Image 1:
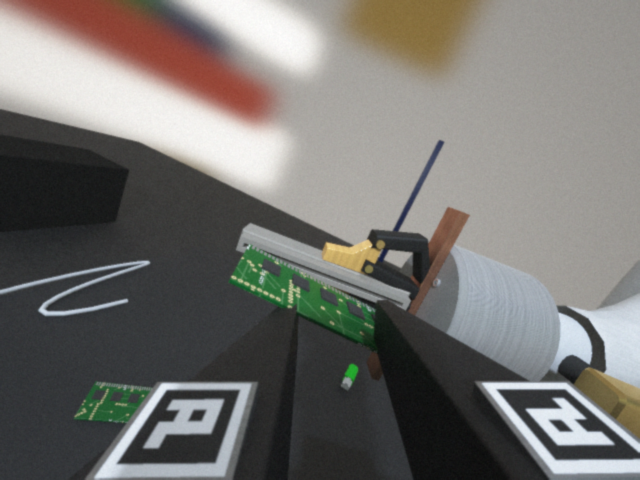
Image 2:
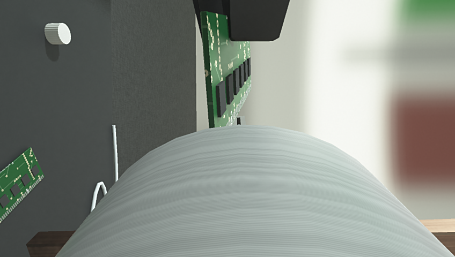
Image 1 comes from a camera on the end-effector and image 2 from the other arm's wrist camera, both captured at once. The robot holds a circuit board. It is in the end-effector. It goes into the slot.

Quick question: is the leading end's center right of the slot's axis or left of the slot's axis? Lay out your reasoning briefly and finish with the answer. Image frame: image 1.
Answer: Leading end at [332, 288], slot at [325, 275]
Gap along the axis ≈ 12.8 mm
Pushed straight in, it lands at [332, 278]
Its miss has a component of 6.9 px right
Scale that way ≈ 1.88 px/mm
Offset = 6.9 / 1.88 = 3.7 mm
Answer: Right
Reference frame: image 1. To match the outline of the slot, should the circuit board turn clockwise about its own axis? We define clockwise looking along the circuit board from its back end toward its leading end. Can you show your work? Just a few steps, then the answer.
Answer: Across its leading end, its midline runs from [253, 247] to [402, 324]
Matched to the slot, that would run from [247, 260] to [409, 314]
So it's rolled about 9° clockwise
Answer: No
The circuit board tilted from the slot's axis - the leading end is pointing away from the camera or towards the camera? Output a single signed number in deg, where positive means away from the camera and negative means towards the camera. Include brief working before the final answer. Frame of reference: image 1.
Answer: Leading end at [332, 288]
30 mm back along its center line: [341, 324]
If it were straight, that would be at [334, 322]
The difference has a component of 2.4 px away from the camera
At about 2.3 px/mm, that's 2.4 / 2.3 = 1.0 mm
Its back end leans asin(1.0 / 30) = 2° that way, so its leading end points towards the camera
Answer: -2
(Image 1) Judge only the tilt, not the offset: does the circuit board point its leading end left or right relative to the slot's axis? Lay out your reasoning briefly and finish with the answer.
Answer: Leading end at [332, 288]
30 mm back along its center line: [341, 324]
If it were straight, that would be at [334, 322]
The difference has a component of 7.1 px right
At about 2.6 px/mm, that's 7.1 / 2.6 = 2.7 mm
Its back end leans asin(2.7 / 30) = 5° that way, so its leading end points left
Answer: Left
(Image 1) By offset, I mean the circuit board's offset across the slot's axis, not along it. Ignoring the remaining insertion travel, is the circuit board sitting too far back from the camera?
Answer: Yes.
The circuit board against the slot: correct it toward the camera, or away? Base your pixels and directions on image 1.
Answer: toward the camera
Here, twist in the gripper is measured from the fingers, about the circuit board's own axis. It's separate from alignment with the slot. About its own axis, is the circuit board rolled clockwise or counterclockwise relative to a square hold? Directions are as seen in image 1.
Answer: Clockwise
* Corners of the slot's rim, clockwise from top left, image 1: [247, 244], [400, 302], [398, 305], [246, 248]
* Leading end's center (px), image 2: [238, 111]
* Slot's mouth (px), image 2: [239, 137]
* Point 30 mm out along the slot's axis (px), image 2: [236, 70]
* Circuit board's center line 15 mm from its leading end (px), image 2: [236, 76]
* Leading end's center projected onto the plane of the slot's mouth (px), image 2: [239, 139]
